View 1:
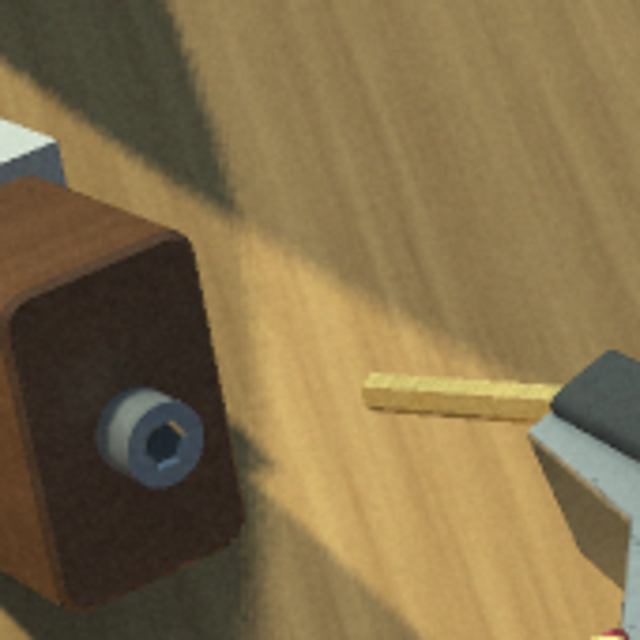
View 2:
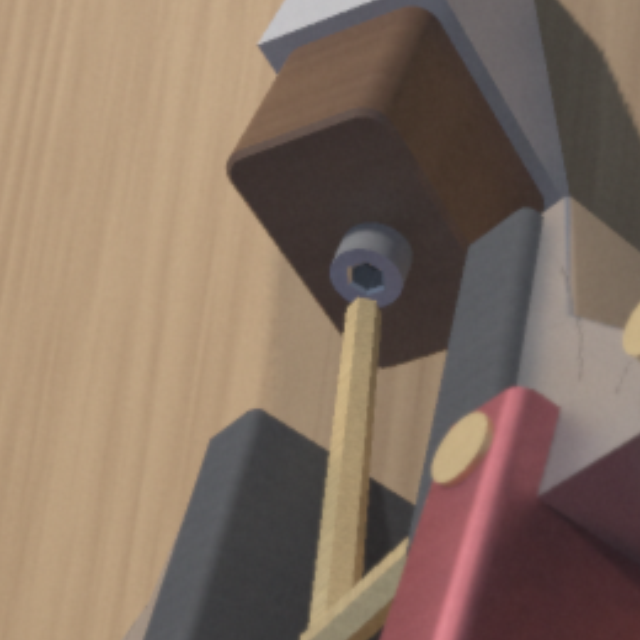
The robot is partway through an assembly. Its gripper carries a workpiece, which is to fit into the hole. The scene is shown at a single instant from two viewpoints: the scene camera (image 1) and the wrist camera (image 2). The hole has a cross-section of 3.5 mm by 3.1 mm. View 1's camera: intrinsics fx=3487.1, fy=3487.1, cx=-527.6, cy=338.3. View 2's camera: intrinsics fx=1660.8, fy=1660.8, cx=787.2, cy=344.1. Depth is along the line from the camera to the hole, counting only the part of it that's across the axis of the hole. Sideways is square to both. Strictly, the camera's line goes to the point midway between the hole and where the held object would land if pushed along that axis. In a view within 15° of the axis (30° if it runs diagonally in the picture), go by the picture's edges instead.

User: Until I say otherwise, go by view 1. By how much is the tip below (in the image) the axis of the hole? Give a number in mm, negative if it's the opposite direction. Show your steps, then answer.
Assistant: Tip at (371, 392), hole at (165, 444)
Gap along the axis ≈ 17.6 mm
Pushed straight in, it lands at (240, 335)
Its miss has a component of 130.4 px toward the top of the picture
Scale that way ≈ 12.19 px/mm
Offset = 130.4 / 12.19 = 10.7 mm
Final answer: -10.7
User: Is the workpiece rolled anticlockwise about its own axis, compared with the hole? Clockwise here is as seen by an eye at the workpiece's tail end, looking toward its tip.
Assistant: Yes
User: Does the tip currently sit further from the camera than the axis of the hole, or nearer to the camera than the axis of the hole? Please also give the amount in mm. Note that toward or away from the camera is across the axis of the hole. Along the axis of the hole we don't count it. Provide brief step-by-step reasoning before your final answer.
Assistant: View 1: tip at (371, 392), hole at (165, 444)
View 2: tip at (364, 311), hole at (366, 278)
Let g be the gap along the axis, d the offset away from view 1's camera, and s the offset downward in view 1
s ≈ -10.7 mm
In view 1 it looks 12.2 mm out along the axis: 0.61 g + 0.79 d + 0.02 s = 12.2
In view 2 it looks 1.0 mm across the axis (right is positive): 0.99 d + 0.11 s = 1.0
Solving: g = 17.5 mm, d = 2.2 mm
Final answer: Further, 2.2 mm
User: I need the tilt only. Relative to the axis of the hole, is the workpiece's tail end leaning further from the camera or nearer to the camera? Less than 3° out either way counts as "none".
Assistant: Further
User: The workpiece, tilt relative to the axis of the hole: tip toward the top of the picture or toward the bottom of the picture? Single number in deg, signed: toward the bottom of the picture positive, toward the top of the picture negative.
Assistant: 15
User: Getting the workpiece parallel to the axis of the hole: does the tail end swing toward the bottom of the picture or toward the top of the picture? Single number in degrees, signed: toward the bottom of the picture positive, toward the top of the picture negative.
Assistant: 15
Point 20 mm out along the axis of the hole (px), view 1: (310, 516)
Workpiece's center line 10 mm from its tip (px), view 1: (477, 400)
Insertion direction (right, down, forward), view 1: [-0.38, -0.25, 0.89]
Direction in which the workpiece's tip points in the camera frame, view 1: [-0.60, -0.05, 0.80]
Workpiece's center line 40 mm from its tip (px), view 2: (340, 557)
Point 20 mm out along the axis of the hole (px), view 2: (312, 405)
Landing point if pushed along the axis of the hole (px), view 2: (408, 203)
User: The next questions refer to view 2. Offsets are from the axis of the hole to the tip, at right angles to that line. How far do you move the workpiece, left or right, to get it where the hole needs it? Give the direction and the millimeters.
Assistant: 1.0 mm left
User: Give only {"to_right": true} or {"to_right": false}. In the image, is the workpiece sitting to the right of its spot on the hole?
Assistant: {"to_right": true}
